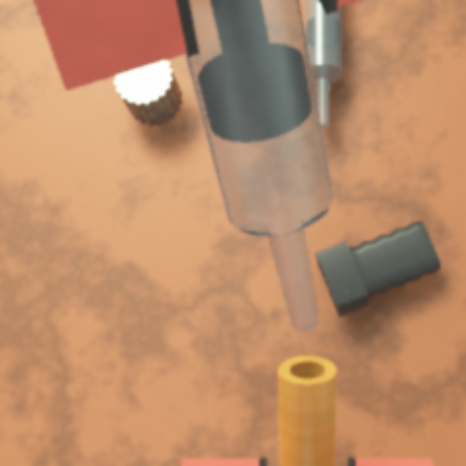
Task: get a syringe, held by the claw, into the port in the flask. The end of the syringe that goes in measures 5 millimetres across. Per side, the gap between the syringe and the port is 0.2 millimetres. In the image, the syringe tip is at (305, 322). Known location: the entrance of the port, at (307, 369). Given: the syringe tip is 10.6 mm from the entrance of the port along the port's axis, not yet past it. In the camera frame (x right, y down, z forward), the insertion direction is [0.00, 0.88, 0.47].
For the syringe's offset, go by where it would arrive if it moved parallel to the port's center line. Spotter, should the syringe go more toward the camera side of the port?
No
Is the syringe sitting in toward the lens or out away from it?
in
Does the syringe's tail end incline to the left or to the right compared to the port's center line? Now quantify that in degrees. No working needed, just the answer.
Left, 9.3 degrees
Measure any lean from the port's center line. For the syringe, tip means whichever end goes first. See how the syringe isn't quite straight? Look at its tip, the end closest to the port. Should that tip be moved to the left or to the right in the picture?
Left
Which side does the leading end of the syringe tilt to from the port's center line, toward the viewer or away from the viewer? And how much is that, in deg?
Away, 14.1 degrees
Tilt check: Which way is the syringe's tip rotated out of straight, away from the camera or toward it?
The tip is rotated 14.1° away from the camera.
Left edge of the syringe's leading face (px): (291, 323)
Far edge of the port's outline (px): (307, 361)
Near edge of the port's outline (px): (307, 378)
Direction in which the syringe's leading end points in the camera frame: [0.16, 0.73, 0.66]
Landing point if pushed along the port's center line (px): (305, 387)
